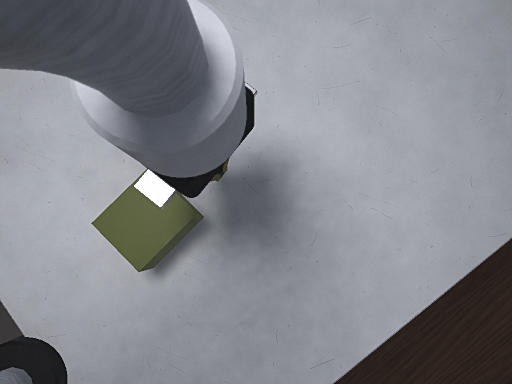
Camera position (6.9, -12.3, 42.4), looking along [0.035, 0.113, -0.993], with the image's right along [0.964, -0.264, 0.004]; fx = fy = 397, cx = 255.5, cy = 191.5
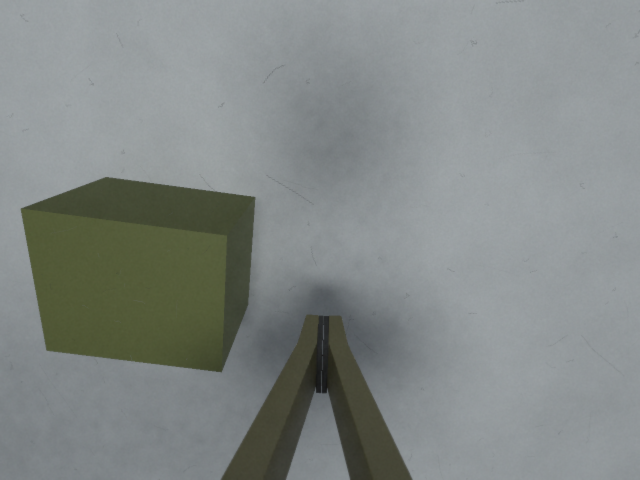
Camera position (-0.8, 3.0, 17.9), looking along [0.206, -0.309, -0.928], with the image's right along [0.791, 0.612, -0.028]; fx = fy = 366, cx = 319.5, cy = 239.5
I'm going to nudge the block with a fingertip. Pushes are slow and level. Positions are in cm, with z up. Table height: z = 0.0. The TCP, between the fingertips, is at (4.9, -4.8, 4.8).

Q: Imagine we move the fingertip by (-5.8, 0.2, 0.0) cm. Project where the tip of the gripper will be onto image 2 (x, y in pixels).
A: (210, 257)

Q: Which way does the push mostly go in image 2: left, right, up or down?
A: left

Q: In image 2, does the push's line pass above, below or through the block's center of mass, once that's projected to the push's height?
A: Above it

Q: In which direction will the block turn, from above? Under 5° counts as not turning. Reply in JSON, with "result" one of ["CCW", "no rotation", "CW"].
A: {"result": "CCW"}
